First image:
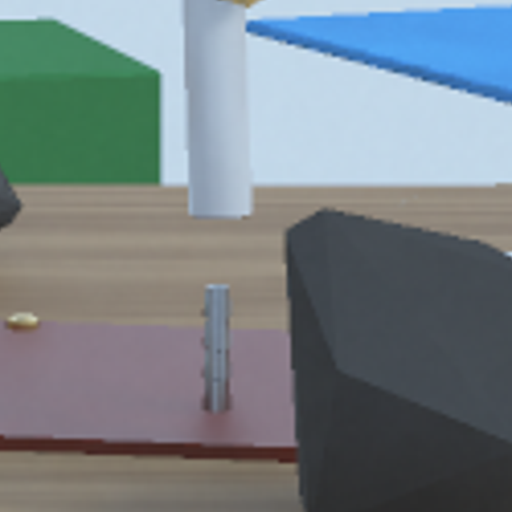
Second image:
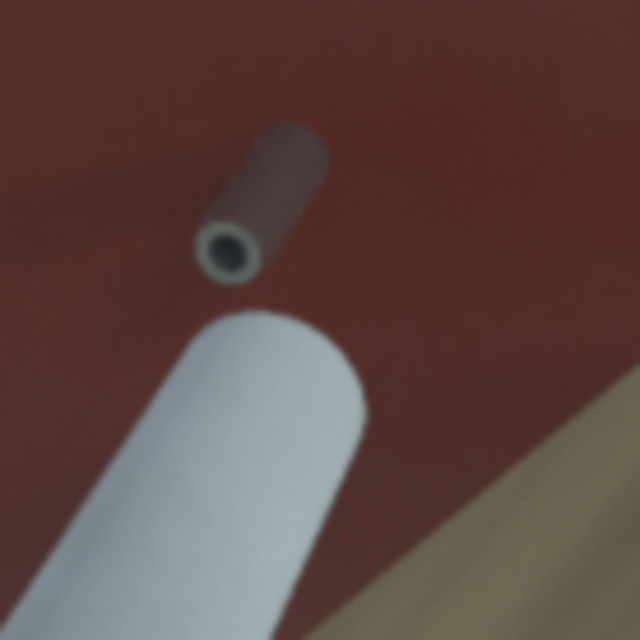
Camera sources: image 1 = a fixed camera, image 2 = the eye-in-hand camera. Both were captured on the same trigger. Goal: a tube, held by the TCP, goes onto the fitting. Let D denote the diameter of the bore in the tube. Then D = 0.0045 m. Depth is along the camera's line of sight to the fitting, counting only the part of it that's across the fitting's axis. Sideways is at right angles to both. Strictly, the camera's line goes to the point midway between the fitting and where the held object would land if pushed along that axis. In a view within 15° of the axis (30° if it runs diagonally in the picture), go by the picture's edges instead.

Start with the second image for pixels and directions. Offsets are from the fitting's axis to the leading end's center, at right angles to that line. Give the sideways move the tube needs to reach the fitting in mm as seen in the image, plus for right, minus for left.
-5 mm

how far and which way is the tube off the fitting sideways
5 mm right

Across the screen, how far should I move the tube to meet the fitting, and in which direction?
5 mm to the left

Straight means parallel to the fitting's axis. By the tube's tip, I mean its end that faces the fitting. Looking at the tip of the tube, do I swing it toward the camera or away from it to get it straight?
Away
